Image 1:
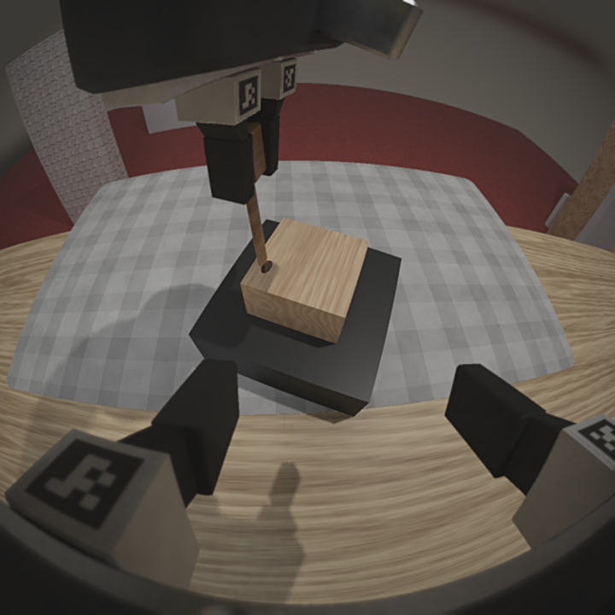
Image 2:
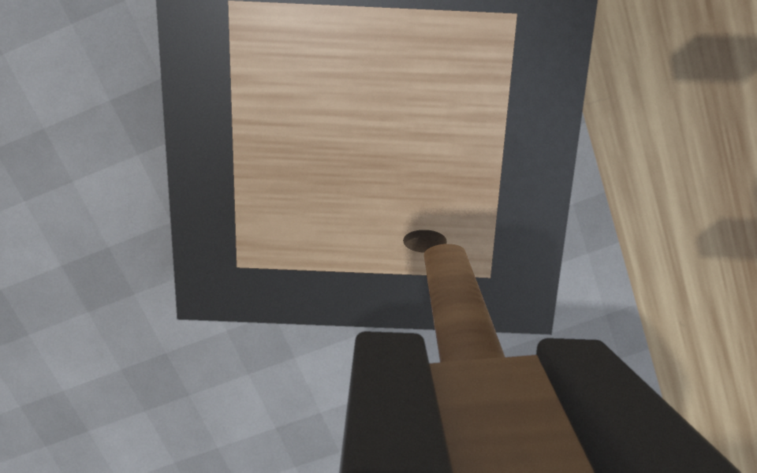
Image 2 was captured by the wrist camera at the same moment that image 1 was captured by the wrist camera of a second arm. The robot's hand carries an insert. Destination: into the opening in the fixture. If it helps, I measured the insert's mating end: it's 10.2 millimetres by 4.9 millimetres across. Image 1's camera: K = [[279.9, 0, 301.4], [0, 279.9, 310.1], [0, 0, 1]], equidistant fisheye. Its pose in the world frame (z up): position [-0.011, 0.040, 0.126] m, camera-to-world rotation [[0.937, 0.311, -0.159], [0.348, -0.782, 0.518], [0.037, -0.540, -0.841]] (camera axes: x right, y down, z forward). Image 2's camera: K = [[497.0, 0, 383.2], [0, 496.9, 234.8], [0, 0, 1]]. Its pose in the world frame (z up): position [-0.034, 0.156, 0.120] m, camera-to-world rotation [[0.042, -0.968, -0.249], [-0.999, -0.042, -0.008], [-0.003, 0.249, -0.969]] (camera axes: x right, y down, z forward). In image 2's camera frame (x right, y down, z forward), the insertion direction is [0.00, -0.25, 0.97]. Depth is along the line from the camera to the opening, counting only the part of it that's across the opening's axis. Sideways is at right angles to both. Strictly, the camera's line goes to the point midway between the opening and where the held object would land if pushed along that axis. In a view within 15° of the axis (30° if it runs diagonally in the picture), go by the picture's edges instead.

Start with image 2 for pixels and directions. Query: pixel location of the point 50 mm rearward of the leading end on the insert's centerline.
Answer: [475, 372]
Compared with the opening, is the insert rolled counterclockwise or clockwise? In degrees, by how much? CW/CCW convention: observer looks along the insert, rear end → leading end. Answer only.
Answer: counterclockwise, 9 degrees
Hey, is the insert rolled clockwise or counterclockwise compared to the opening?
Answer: counterclockwise
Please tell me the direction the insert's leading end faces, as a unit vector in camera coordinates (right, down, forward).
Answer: [0.02, -0.33, 0.95]
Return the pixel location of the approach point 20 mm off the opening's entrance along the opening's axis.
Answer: [431, 264]
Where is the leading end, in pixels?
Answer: [444, 252]
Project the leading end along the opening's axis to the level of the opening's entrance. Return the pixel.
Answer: [440, 242]
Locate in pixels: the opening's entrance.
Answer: [425, 241]
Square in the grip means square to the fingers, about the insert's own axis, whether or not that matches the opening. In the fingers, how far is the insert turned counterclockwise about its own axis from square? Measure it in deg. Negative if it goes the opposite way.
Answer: 9
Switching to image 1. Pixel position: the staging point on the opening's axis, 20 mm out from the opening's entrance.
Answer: [264, 243]
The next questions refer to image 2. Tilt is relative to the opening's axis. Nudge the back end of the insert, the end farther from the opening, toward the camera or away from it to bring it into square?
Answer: Toward the camera
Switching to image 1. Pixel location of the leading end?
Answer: [262, 260]
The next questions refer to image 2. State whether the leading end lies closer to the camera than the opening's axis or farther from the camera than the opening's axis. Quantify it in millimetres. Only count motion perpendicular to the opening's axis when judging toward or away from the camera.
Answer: farther, 1.6 mm
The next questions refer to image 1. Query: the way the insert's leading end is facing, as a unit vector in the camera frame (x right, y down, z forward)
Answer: [0.03, 0.58, 0.82]
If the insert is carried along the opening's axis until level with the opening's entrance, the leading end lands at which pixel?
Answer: [263, 271]
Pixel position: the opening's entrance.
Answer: [266, 266]
